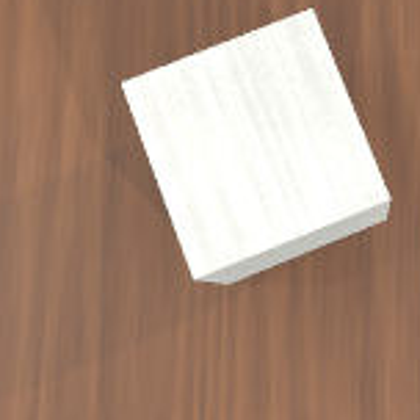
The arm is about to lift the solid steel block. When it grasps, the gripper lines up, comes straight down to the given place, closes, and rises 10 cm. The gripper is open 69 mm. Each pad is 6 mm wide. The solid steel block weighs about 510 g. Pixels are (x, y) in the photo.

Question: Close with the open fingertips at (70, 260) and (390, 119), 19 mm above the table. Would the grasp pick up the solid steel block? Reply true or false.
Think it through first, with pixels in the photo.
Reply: Way in: clear.
The fingers overlap it by 29 mm from their tips.
Width at the pads: 36 mm
Once gripped, the pads press on it head-on.
Weight: about 510 g
Center of mass: (266, 158), 2 mm horizontally from the middle of where it's gripped
The pads can hold that.
Answer: true
